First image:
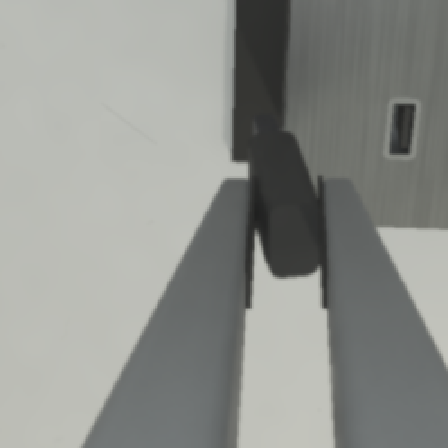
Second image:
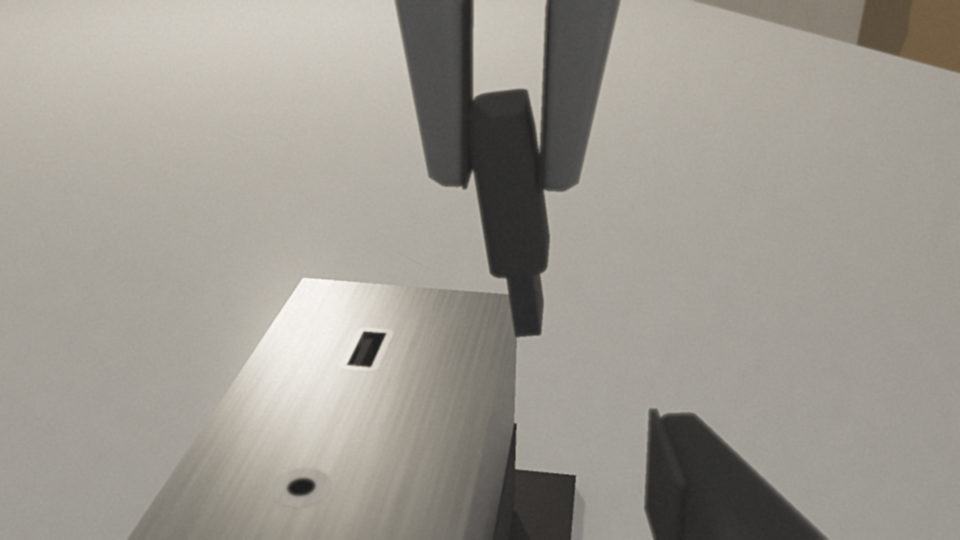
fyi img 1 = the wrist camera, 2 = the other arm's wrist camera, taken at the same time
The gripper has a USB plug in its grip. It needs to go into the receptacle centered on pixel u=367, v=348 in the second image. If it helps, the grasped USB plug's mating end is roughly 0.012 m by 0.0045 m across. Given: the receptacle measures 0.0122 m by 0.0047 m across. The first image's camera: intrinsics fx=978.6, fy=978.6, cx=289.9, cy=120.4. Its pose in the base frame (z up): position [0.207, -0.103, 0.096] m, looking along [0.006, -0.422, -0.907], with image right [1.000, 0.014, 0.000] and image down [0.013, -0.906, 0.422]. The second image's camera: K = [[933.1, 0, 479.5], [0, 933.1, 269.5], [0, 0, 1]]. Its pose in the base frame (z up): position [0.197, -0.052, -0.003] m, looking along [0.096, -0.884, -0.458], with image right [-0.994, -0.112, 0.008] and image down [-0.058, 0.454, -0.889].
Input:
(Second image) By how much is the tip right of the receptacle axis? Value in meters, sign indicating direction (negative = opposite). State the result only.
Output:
0.0289
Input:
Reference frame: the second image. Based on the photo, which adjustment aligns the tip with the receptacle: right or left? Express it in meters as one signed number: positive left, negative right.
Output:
0.0289
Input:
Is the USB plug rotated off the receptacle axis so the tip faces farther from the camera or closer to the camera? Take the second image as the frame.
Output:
Closer
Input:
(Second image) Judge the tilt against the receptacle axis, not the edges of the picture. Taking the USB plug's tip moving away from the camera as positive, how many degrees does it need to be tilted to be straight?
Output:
2°
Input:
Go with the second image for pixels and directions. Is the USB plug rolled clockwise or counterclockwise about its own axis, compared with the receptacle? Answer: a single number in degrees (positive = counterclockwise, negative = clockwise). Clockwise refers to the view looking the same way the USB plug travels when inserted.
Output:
3
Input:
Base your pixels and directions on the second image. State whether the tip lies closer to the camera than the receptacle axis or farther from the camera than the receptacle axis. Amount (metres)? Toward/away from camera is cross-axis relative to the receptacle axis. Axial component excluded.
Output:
Closer, 0.0058 m
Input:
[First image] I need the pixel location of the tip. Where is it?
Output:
x=263, y=140
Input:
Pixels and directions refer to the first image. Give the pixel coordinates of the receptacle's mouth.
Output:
x=402, y=129
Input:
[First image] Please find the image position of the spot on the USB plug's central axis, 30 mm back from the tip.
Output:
x=286, y=215
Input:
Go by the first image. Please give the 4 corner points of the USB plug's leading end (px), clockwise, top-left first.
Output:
x=252, y=114, x=274, y=113, x=274, y=165, x=253, y=166
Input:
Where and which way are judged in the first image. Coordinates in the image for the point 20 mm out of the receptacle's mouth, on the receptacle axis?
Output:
x=412, y=173
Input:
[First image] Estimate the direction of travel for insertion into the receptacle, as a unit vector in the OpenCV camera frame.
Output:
[0.00, -0.42, 0.91]
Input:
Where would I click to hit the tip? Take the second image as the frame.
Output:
x=530, y=319
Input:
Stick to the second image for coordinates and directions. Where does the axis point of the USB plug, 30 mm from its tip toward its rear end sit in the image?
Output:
x=506, y=155
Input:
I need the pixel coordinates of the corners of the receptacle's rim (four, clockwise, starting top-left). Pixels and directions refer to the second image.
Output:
x=363, y=330, x=387, y=332, x=371, y=368, x=345, y=366
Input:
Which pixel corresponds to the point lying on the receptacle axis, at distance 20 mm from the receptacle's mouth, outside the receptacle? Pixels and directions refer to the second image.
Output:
x=361, y=249
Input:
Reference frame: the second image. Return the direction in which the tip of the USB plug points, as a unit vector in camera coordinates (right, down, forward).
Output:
[0.15, 0.89, 0.43]
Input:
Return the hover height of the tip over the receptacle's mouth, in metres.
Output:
0.0091 m
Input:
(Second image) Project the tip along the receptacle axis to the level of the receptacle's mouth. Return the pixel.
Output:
x=528, y=364
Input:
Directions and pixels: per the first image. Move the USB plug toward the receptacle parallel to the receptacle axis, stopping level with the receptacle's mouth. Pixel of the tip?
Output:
x=264, y=121
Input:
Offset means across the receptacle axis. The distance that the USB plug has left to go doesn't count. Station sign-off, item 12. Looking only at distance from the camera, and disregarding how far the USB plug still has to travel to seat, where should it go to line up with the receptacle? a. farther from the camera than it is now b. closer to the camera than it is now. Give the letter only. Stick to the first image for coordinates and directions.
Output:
a
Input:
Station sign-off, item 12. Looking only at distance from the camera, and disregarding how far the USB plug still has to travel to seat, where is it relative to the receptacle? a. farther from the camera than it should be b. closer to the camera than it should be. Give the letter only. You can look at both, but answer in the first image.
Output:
b
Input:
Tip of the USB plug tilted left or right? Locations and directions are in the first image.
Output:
Left
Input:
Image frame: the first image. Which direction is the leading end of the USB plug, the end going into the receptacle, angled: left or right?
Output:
left
